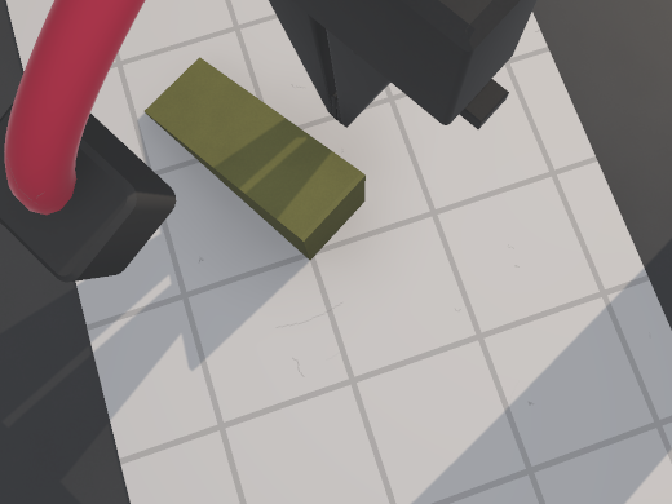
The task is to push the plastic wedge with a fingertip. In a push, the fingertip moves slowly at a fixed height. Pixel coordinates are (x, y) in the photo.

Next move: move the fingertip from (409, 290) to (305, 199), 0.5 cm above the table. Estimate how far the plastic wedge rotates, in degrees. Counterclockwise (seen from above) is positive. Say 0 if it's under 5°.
0
